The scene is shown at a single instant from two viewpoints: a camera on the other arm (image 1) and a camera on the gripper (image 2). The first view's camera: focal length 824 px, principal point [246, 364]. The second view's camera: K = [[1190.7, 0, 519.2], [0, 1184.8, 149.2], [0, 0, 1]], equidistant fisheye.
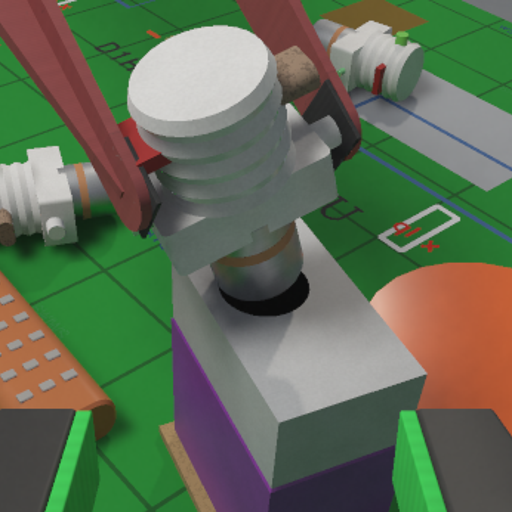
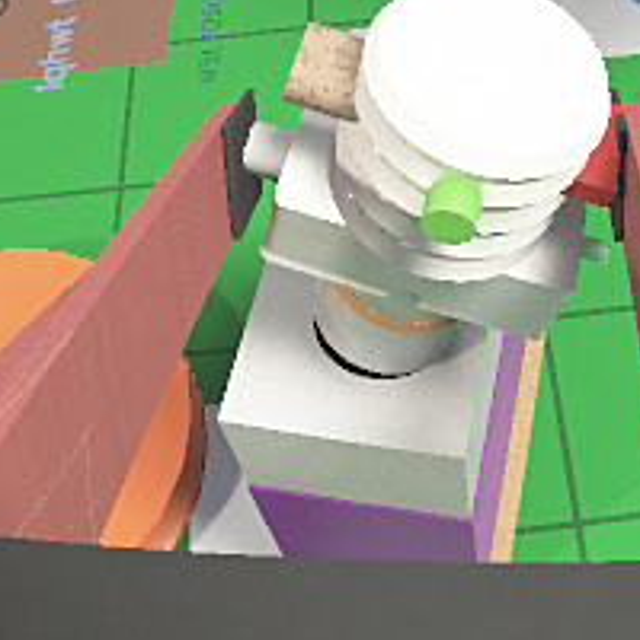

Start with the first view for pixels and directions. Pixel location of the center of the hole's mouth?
[264, 285]
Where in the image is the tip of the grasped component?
[259, 266]
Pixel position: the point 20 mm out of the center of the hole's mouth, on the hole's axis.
[268, 226]
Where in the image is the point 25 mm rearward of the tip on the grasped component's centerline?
[238, 201]
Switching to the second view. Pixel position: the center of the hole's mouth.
[385, 315]
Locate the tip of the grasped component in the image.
[384, 311]
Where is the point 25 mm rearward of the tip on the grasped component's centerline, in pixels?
[420, 229]
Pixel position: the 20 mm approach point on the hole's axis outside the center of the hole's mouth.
[374, 249]
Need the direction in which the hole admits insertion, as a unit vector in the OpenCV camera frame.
[0.00, 0.63, 0.78]
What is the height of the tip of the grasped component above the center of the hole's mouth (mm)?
5.0
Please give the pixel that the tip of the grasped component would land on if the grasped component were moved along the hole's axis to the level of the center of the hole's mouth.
[387, 326]
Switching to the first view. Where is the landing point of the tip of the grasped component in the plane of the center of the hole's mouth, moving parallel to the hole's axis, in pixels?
[258, 281]
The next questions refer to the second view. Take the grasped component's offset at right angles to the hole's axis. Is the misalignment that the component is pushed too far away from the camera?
No
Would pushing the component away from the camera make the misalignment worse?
No
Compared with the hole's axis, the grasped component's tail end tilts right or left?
Right
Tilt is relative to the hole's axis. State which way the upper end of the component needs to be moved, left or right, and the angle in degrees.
Left, 17 degrees
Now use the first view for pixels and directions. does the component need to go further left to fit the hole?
no
